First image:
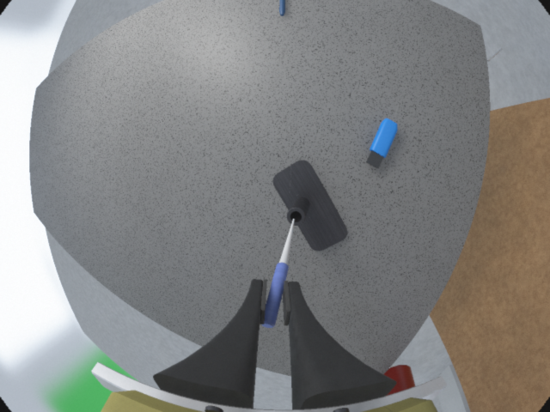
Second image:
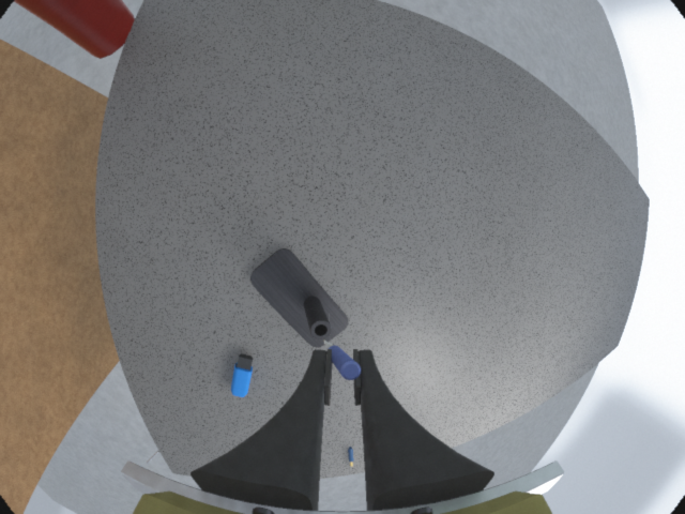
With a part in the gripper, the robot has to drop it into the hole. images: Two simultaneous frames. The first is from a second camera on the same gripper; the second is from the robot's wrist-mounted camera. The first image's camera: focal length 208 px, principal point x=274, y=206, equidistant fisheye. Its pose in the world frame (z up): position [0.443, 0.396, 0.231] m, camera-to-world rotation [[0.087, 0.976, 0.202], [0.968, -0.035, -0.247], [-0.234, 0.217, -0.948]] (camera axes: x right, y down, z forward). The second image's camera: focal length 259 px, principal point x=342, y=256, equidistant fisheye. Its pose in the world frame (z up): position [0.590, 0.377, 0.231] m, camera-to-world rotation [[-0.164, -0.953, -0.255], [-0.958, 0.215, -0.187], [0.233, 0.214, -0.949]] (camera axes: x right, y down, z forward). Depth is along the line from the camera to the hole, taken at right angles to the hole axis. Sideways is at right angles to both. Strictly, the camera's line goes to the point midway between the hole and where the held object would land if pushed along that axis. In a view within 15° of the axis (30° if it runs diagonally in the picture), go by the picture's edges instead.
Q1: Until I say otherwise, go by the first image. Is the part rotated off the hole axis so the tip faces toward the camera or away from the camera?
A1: Toward

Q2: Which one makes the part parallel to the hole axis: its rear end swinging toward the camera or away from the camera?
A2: Toward

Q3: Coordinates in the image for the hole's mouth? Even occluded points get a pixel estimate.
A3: x=295, y=216

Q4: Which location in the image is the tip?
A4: x=293, y=219

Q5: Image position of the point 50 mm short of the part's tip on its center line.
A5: x=282, y=268

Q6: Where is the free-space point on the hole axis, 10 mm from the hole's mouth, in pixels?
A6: x=294, y=220

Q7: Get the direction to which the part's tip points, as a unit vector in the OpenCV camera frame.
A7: [0.21, -0.58, 0.79]

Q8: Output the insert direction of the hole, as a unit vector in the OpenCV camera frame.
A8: [0.23, -0.22, 0.95]

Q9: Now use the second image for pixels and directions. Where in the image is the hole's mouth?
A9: x=320, y=330

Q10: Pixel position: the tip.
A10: x=324, y=340

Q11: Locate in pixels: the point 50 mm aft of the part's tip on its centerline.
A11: x=334, y=352

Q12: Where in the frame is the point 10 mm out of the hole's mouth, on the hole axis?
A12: x=323, y=336

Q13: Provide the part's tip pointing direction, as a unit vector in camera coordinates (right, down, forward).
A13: [-0.18, 0.18, 0.97]

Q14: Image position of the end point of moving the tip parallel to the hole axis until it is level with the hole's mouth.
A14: x=321, y=331

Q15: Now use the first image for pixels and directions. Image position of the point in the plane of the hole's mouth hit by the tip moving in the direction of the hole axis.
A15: x=296, y=215
